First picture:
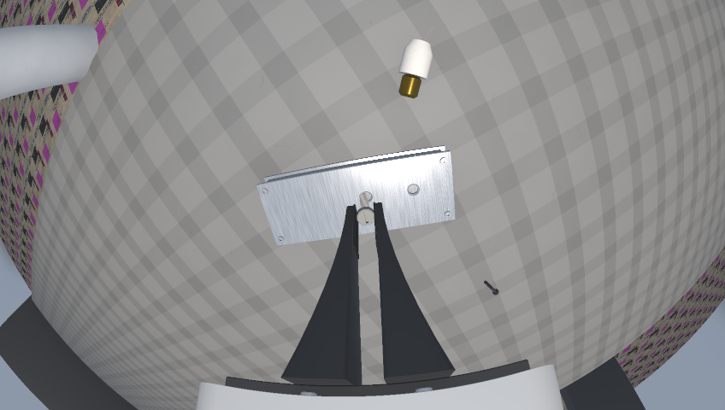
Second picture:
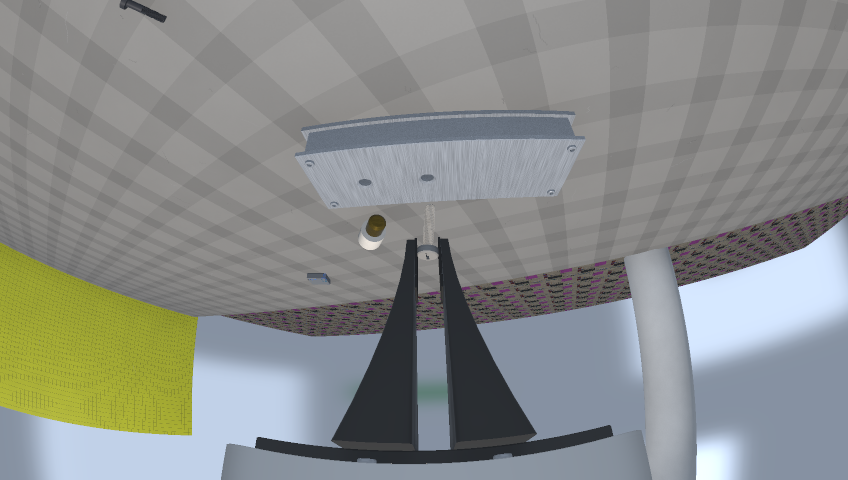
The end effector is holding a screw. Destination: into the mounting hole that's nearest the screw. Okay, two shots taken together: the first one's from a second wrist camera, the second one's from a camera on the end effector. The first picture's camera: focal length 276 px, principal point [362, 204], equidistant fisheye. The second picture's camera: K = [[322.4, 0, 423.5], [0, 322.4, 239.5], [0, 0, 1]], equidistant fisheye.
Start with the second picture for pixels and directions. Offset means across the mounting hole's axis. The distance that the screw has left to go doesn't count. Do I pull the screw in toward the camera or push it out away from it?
Pull it in toward the camera, 5.7 mm.
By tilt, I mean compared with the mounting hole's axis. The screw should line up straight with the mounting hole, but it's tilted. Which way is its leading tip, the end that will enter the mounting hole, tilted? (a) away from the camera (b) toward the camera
a
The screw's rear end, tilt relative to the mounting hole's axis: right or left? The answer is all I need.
left
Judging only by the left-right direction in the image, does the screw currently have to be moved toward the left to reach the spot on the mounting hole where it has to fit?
Yes
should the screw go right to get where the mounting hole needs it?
no
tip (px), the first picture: [363, 196]
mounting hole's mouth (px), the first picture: [366, 197]
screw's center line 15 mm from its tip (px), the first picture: [364, 207]
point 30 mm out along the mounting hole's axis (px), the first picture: [365, 218]
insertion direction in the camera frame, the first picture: [0.04, -0.40, 0.92]
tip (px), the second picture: [430, 206]
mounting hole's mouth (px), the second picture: [427, 179]
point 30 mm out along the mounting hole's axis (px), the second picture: [429, 236]
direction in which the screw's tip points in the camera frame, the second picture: [0.05, -0.88, 0.47]
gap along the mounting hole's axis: 12.1 mm
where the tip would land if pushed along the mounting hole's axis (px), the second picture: [429, 185]
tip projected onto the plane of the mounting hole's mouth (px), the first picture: [363, 189]
